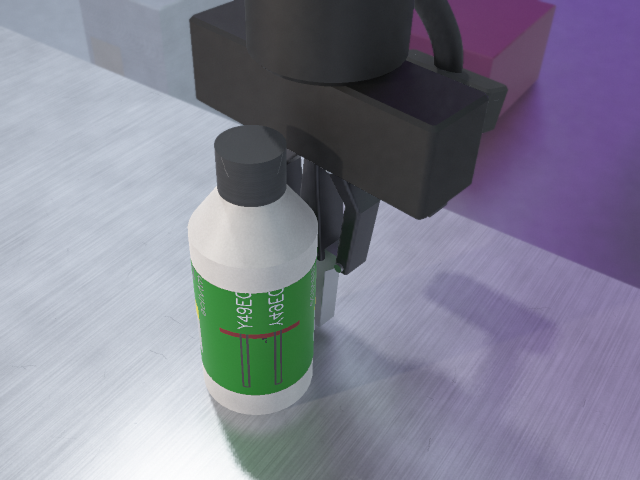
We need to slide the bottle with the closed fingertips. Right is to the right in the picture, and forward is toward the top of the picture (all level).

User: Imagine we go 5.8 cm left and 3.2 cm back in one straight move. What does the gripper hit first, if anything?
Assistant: The bottle
